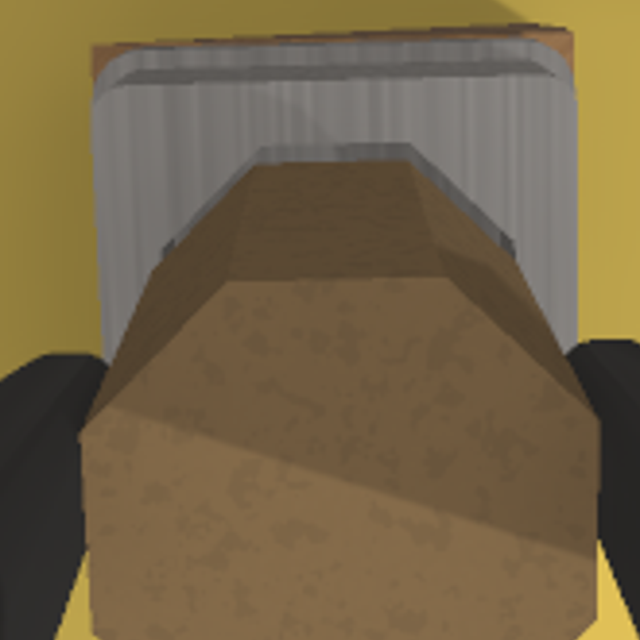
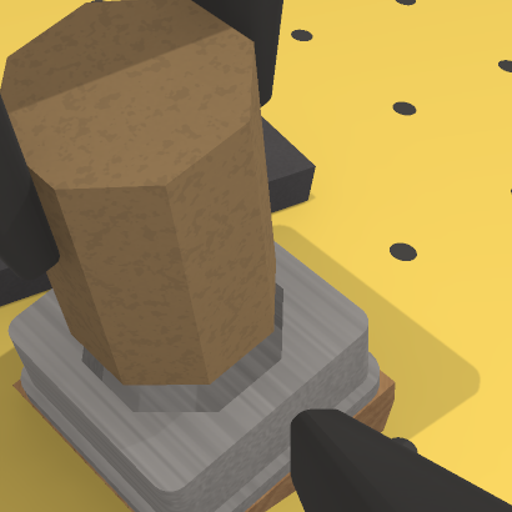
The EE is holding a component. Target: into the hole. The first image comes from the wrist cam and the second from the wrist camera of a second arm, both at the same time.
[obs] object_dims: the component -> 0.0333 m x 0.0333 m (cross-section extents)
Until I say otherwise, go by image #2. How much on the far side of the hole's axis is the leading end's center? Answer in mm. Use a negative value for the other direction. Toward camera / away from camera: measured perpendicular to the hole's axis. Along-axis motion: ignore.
-0.2
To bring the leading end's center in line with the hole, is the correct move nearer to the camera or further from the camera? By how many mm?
Further, 0.2 mm
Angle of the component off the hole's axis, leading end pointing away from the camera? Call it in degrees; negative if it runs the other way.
0
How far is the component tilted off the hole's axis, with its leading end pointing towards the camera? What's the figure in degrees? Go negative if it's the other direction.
0
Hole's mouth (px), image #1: (339, 317)
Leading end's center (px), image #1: (335, 339)
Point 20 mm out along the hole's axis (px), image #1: (341, 372)
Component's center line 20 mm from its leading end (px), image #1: (338, 402)
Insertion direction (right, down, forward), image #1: [0.00, -0.20, 0.98]
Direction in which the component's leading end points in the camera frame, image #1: [-0.01, -0.20, 0.98]
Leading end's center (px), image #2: (173, 297)
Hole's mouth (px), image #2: (182, 325)
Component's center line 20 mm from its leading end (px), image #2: (155, 222)
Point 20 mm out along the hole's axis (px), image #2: (165, 255)
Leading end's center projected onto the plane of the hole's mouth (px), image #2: (181, 326)
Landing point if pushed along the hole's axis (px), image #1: (335, 316)
